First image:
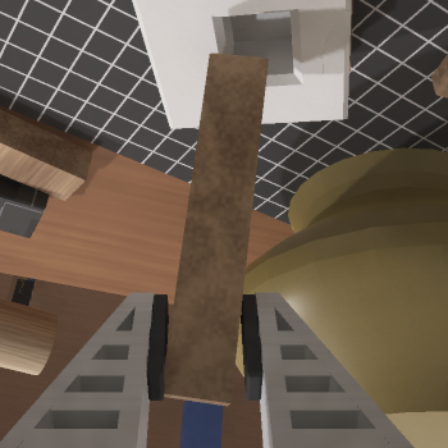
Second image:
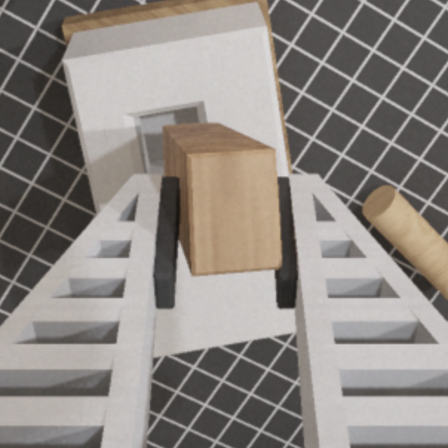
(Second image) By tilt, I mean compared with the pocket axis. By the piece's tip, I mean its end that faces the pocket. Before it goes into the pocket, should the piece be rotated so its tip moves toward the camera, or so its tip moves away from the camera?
It should be rotated so its tip moves toward the camera.

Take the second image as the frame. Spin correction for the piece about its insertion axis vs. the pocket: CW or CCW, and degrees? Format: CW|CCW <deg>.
CCW 8

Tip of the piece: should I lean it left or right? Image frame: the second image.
Right.

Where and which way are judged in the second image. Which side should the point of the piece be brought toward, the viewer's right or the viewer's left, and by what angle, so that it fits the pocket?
The viewer's right, 4°

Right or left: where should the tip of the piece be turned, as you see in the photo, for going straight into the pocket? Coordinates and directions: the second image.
right

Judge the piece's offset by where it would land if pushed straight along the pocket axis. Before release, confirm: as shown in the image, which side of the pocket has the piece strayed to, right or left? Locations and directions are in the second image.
Right

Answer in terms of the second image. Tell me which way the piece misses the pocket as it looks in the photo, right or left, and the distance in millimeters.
Right, 3.9 millimeters

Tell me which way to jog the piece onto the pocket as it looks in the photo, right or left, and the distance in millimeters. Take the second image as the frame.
Left, 3.9 millimeters
